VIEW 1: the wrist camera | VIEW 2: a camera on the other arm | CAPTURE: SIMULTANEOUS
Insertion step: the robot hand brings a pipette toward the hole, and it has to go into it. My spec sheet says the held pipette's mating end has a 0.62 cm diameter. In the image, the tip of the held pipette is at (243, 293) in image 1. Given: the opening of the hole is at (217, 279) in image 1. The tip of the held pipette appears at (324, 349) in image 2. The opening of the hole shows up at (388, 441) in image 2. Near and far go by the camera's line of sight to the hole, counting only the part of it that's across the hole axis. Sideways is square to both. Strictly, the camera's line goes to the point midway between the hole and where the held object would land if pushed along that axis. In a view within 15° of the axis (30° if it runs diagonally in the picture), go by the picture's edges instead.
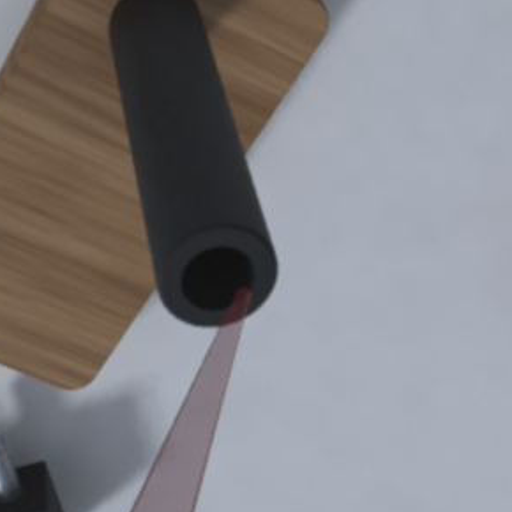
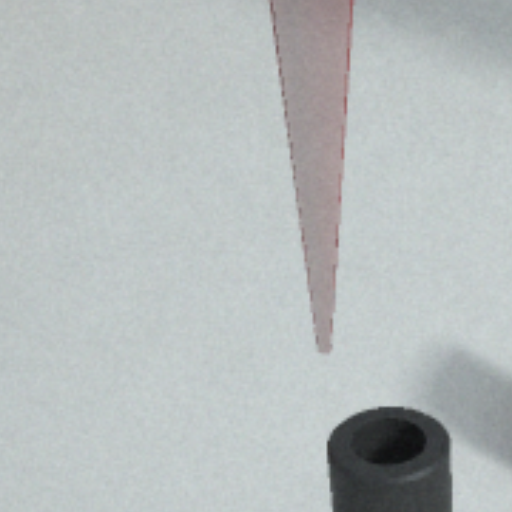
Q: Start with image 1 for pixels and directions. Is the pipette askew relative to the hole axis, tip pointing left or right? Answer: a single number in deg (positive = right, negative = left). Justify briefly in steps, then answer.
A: Tip at (243, 293)
20 mm back along its center line: (192, 432)
If it were straight, that would be at (281, 433)
The difference has a component of 86.3 px left
At about 12.98 px/mm, that's 86.3 / 12.98 = 6.6 mm
Its rear end leans asin(6.6 / 20) = 19° that way, so its tip points right
Answer: +19
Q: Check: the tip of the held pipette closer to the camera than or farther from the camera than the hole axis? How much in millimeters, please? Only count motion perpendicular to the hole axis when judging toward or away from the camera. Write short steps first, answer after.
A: Image 1: tip at (243, 293), hole at (217, 279)
Image 2: tip at (324, 349), hole at (388, 441)
Let g be the gap along the axis, d the offset away from image 1's camera, and s the offset to the right in image 1
s ≈ 1.9 mm
In image 1 it looks 1.8 mm out along the axis: 0.55 g + 0.84 d - 0.01 s = 1.8
In image 2 it looks 8.5 mm out along the axis: 0.79 g + 0.22 d + 0.58 s = 8.5
Solving: g = 10.7 mm, d = -4.9 mm
Answer: closer, 4.9 mm
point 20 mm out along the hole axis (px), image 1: (249, 404)
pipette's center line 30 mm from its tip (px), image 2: (315, 96)
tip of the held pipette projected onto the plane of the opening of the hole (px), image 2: (332, 443)
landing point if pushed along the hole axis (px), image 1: (226, 231)
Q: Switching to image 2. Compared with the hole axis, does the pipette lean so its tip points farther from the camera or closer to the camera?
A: farther
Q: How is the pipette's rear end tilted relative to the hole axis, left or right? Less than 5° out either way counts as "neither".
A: neither
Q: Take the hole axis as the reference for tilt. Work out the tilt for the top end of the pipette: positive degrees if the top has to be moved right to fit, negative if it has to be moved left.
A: -2°
